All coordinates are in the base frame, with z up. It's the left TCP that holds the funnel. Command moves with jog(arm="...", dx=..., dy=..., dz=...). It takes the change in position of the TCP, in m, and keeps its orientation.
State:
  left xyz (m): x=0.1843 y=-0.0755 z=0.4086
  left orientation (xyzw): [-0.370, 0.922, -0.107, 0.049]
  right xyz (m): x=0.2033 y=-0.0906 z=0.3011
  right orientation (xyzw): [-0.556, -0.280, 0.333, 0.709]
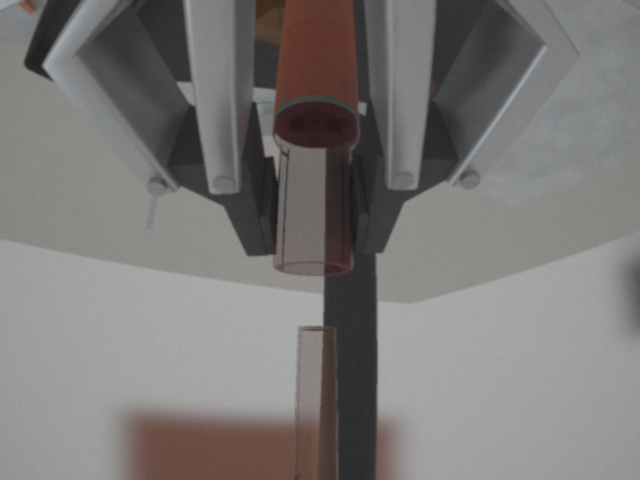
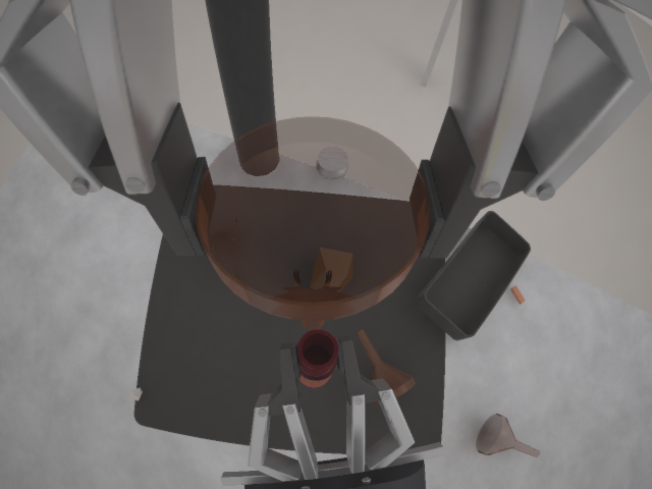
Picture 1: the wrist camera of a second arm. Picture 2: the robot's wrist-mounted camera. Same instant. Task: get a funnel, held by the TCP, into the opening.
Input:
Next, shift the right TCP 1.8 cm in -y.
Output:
jog(arm="right", dx=0.0000, dy=-0.0180, dz=0.0000)
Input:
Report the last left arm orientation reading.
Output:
[-0.370, 0.922, -0.107, 0.049]
